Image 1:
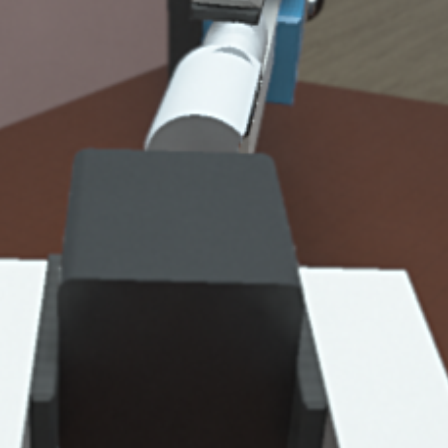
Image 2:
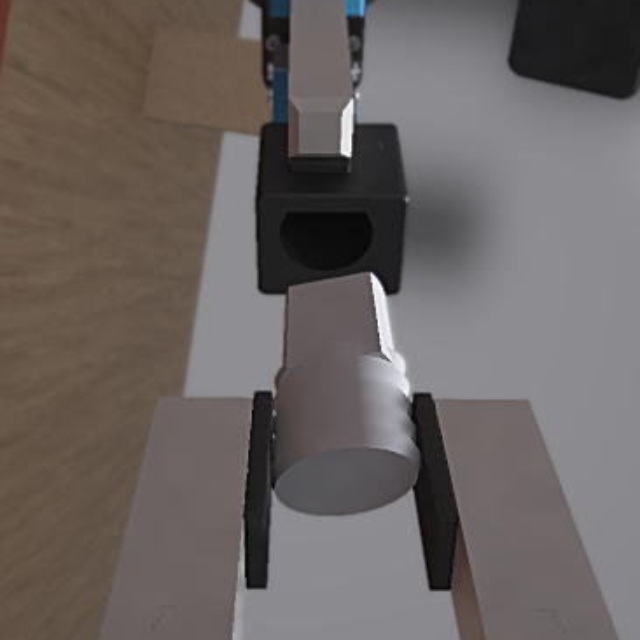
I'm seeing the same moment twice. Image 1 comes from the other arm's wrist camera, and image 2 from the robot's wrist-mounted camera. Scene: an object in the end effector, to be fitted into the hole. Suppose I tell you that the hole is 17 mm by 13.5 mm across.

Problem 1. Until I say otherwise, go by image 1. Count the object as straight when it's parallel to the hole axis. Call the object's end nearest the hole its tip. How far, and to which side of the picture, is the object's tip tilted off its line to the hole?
11° to the left
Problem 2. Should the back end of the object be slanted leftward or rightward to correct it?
It should be slanted leftward.
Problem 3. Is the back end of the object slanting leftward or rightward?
It slants rightward.
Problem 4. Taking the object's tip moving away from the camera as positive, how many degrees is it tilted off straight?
-2°
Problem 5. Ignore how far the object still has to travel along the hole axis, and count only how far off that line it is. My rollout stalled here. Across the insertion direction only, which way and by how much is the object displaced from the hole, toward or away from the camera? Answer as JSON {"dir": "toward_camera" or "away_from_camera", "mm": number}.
{"dir": "toward_camera", "mm": 0.8}
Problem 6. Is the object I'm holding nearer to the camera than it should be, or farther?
It's nearer than it should be.
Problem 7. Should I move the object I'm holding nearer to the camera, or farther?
I should move it farther.
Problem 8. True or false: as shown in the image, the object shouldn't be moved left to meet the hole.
False
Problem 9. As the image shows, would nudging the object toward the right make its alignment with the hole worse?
Yes
